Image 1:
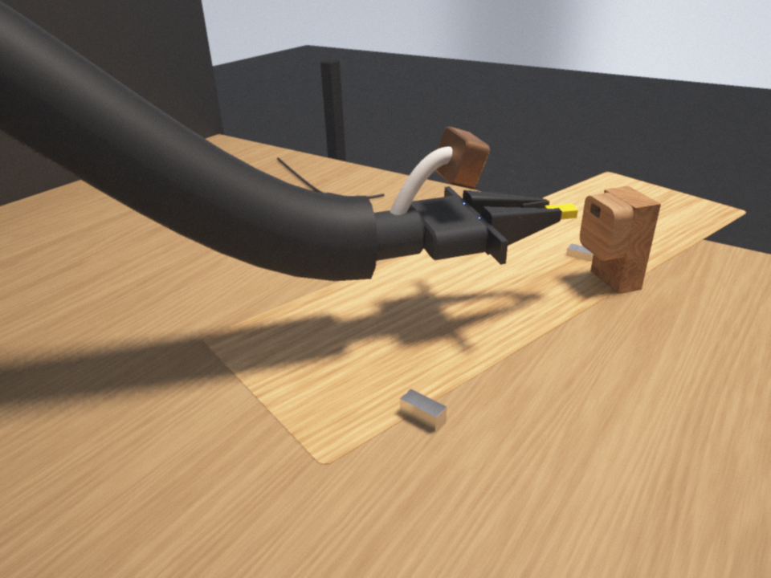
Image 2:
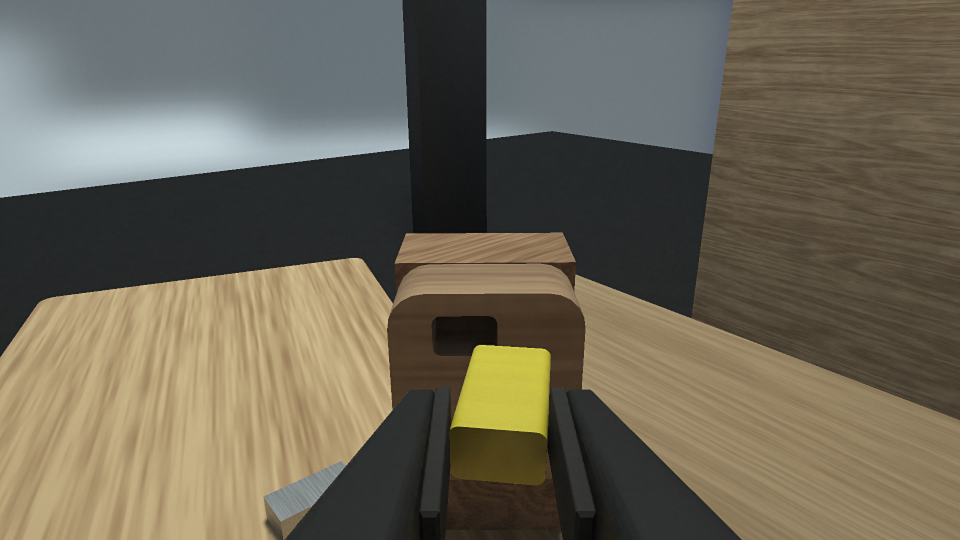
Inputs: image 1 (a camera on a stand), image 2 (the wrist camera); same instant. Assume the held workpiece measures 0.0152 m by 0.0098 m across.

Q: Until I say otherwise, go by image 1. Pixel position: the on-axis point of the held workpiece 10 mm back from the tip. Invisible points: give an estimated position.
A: (564, 211)
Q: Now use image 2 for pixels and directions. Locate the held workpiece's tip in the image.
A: (511, 369)
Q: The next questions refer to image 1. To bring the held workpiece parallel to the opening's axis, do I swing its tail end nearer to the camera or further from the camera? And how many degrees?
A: nearer, 6.6°
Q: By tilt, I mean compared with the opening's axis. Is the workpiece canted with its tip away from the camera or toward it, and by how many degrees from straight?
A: Tip toward the camera, 6.6°
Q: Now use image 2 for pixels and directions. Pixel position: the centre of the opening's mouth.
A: (464, 336)
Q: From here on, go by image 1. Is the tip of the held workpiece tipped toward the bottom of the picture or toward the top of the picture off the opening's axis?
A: down
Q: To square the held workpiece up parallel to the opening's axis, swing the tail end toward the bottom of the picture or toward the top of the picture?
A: down
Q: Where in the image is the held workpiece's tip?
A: (574, 210)
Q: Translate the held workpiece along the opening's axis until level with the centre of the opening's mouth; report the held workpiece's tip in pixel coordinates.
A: (602, 206)
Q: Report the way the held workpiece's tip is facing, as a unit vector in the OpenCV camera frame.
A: [0.99, -0.10, 0.12]
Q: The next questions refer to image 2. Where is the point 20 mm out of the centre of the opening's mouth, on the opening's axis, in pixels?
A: (462, 377)
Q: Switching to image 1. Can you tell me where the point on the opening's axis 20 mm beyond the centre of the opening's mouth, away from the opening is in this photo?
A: (577, 213)
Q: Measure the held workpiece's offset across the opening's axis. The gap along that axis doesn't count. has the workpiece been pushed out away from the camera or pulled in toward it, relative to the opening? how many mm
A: pulled in toward the camera, 13 mm
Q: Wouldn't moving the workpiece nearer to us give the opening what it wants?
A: No
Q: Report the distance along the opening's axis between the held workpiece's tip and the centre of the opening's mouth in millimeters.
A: 31 mm
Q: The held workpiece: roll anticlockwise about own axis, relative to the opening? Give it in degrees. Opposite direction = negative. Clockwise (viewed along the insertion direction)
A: -0.3
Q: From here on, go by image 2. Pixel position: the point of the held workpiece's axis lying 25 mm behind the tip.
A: (498, 448)
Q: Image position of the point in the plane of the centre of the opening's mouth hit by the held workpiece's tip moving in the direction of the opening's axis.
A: (504, 304)
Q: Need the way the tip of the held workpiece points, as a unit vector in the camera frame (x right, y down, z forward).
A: [0.13, -0.34, 0.93]
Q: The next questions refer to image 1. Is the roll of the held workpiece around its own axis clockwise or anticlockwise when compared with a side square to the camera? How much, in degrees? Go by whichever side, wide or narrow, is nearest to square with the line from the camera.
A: clockwise, 25.6°
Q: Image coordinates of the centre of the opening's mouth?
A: (595, 210)
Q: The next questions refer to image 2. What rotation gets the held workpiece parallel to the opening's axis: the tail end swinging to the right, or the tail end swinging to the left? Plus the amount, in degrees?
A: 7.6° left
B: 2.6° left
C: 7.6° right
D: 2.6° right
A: C
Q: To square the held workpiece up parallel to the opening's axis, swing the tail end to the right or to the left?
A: right
